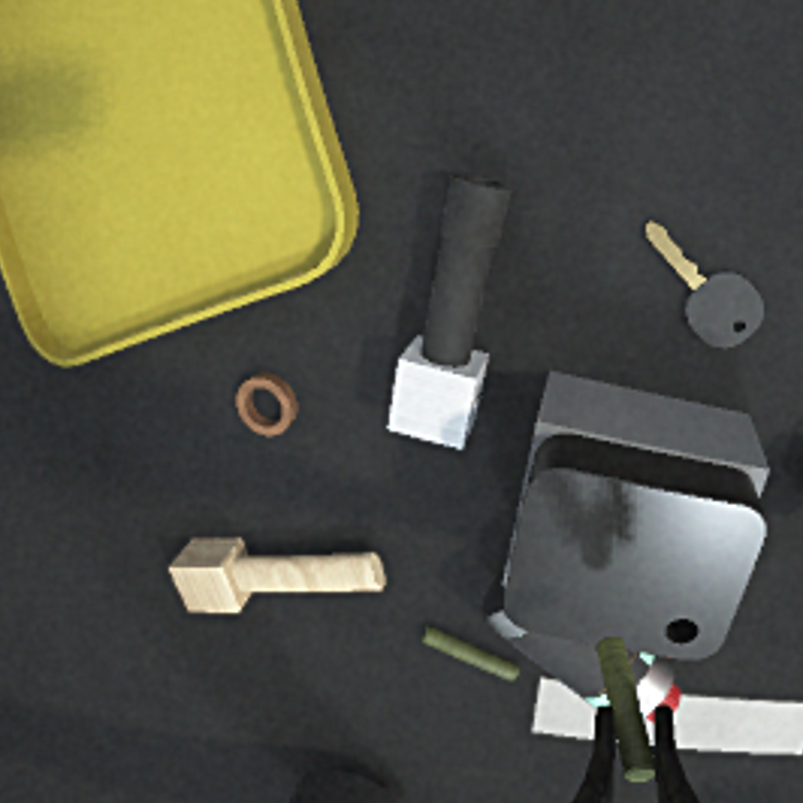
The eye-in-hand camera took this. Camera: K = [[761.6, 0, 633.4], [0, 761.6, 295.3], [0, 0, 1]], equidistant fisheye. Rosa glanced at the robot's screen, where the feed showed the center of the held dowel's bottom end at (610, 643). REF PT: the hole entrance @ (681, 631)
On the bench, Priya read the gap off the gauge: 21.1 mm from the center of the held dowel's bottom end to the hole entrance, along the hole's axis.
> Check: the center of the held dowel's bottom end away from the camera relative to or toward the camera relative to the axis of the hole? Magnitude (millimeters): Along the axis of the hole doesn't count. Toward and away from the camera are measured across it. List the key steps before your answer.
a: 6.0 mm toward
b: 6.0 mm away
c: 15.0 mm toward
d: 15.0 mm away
Tip at (610, 643), hole at (681, 631)
Gap along the axis ≈ 21.1 mm
Pushed straight in, it lands at (611, 593)
Its miss has a component of 40.9 px toward the camera
Scale that way ≈ 2.72 px/mm
Offset = 40.9 / 2.72 = 15.0 mm
=> c
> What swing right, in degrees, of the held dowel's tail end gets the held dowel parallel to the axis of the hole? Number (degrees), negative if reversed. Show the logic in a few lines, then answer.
Tip at (610, 643)
30 mm back along its center line: (633, 742)
If it were straight, that would be at (608, 730)
The difference has a component of 24.3 px right
At about 4.55 px/mm, that's 24.3 / 4.55 = 5.3 mm
Its tail end leans asin(5.3 / 30) = 10° that way, so its tip points left
=> -10
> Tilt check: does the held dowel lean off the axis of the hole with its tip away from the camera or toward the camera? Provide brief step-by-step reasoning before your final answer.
Tip at (610, 643)
30 mm back along its center line: (633, 742)
If it were straight, that would be at (608, 730)
The difference has a component of 15.5 px away from the camera
At about 2.86 px/mm, that's 15.5 / 2.86 = 5.4 mm
Its tail end leans asin(5.4 / 30) = 10° that way, so its tip points toward the camera
=> toward
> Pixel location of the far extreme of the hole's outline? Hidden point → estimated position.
(681, 643)
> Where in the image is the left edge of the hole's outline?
(664, 632)
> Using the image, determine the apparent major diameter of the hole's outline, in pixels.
34 px
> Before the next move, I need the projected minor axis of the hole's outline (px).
25 px
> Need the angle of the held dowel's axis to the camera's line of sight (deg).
52°
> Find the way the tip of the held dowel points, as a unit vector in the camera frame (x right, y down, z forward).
[-0.19, -0.42, 0.89]
